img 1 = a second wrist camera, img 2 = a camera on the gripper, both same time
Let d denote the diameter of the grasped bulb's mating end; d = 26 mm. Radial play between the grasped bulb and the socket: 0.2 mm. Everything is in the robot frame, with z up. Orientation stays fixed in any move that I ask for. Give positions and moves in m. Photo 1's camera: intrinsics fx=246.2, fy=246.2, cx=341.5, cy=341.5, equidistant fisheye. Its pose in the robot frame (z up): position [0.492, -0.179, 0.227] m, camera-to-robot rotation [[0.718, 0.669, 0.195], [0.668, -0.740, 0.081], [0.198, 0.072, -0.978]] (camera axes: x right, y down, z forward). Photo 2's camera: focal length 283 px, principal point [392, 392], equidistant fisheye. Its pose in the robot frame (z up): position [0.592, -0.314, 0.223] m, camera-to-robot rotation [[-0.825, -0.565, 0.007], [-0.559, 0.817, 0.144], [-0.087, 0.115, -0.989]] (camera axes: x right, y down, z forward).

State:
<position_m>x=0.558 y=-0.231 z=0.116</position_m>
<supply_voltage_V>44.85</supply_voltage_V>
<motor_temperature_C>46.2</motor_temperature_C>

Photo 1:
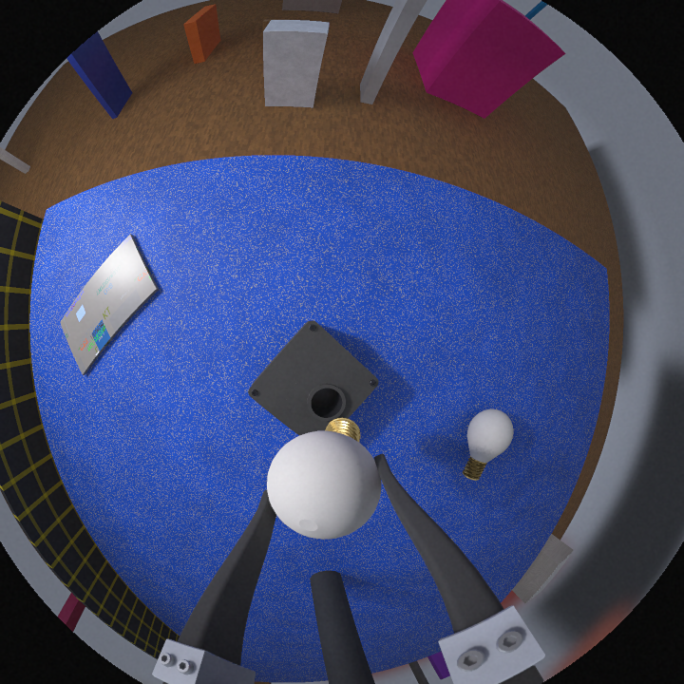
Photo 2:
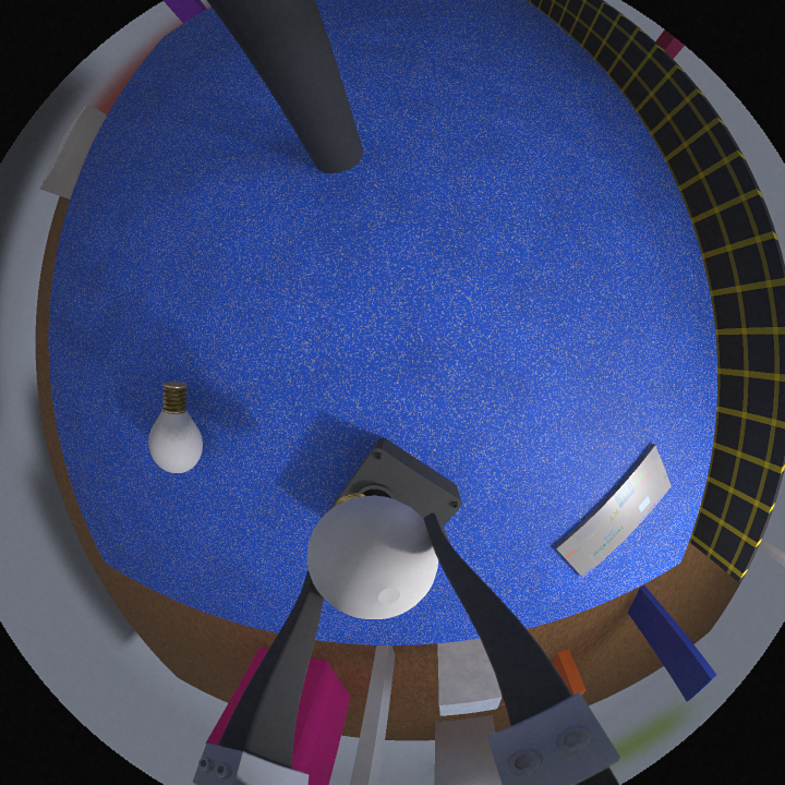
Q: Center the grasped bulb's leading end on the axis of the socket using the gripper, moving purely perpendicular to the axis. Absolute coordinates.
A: x=0.543 y=-0.227 z=0.116
